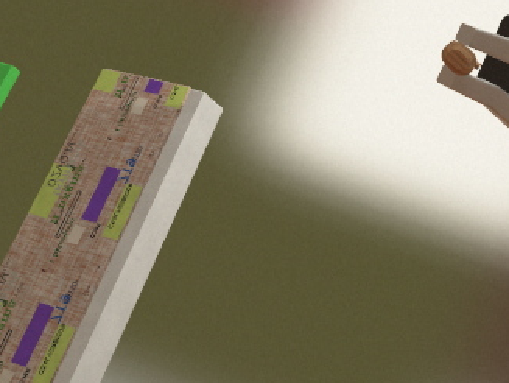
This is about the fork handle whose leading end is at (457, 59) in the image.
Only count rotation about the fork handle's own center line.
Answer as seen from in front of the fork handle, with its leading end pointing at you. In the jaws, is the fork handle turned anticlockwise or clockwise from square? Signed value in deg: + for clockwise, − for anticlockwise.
18
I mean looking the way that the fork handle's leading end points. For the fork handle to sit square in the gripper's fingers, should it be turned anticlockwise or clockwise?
Clockwise
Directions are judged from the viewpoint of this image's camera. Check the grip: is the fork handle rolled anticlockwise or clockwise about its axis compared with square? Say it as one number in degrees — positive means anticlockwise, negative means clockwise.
-18
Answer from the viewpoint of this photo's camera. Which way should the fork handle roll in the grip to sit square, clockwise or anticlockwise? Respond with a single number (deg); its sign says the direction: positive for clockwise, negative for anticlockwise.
-18
